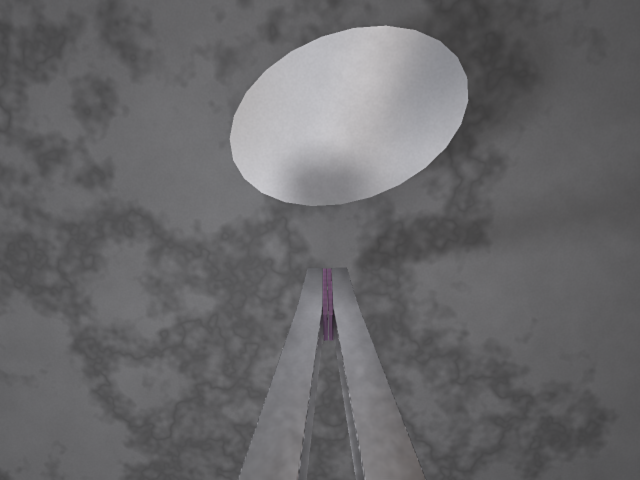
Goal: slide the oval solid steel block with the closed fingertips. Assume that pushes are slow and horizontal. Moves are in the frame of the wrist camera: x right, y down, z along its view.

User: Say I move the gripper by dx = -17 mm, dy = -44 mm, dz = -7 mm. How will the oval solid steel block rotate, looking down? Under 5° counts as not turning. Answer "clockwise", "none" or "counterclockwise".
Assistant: clockwise
